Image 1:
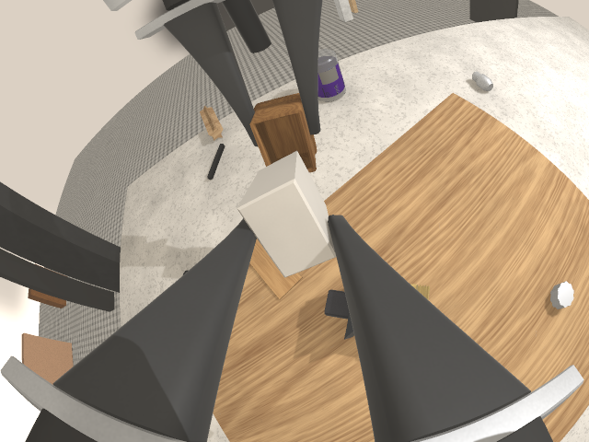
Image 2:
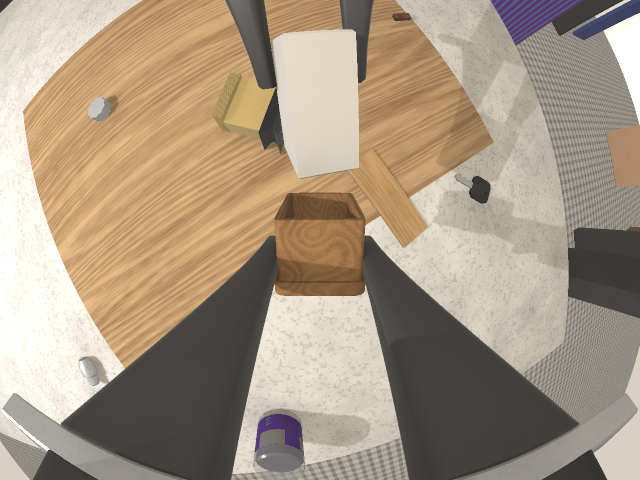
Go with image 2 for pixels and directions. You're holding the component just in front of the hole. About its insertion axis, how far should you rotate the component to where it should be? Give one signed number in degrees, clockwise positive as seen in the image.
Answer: +14.2°
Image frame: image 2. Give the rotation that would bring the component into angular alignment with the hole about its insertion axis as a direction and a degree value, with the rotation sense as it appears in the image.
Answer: clockwise 14.2 deg
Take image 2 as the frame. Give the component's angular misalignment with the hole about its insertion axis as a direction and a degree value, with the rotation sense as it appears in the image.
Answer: anticlockwise 14.2 deg
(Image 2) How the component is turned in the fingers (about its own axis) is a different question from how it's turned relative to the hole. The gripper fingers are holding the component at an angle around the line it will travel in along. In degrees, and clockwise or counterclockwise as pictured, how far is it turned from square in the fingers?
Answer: 28.8 degrees, counterclockwise
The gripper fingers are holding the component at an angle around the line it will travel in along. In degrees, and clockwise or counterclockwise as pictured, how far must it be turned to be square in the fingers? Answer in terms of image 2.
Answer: 28.8 degrees, clockwise
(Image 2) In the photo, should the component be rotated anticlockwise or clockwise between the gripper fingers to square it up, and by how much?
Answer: It should be rotated 28.8° clockwise between the fingers.
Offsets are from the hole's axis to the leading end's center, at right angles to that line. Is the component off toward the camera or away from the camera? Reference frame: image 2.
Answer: away from the camera
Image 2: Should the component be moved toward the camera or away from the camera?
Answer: toward the camera
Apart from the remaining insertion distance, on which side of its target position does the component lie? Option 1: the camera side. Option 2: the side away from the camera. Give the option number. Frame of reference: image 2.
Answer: 2
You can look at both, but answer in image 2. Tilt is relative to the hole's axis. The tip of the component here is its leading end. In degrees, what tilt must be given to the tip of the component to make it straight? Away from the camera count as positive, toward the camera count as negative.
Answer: -18.8°
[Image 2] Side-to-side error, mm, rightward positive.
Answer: -0.8 mm
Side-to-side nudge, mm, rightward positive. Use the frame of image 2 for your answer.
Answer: 0.8 mm
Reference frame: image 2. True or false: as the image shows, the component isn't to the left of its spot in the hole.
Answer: False
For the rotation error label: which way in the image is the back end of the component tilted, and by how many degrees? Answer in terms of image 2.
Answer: Left, 4.2°
